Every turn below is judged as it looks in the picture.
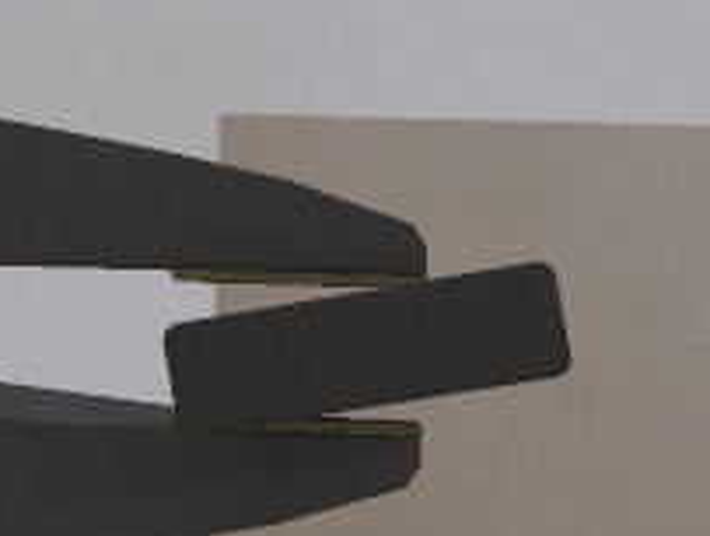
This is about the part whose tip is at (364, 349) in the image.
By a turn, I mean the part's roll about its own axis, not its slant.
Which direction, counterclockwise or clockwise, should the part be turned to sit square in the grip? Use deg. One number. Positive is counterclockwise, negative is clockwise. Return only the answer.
-11
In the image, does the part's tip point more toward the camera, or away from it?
Toward
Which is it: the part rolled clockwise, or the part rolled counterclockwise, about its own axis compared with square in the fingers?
Counterclockwise
